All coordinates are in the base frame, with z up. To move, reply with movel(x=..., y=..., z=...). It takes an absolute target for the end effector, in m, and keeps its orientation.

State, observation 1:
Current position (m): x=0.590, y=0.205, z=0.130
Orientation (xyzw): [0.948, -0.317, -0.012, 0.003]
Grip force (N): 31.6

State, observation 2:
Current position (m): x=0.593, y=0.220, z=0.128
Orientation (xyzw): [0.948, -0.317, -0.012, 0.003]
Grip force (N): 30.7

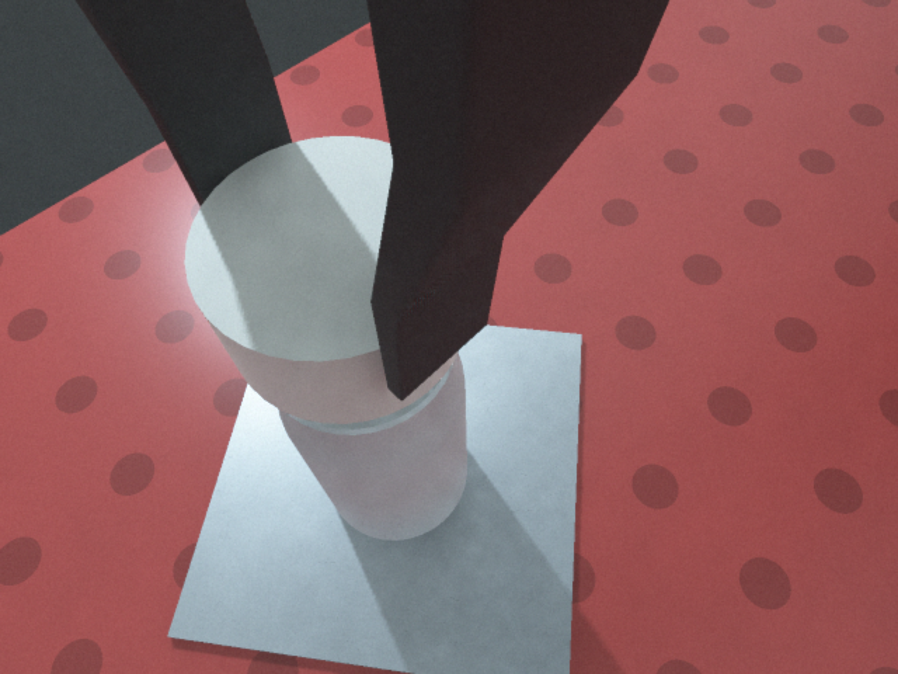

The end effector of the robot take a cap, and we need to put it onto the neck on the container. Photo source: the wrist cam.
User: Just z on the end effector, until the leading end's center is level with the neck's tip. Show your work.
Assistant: Now at x=0.593, y=0.220, z=0.128
Move by x=0.000, y=0.000, z=-0.012
x: 0.593 + 0.000 = 0.593
y: 0.220 + 0.000 = 0.220
z: 0.128 - 0.012 = 0.116
Answer: movel(x=0.593, y=0.220, z=0.116)

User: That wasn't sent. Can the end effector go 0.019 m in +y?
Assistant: movel(x=0.593, y=0.239, z=0.128)
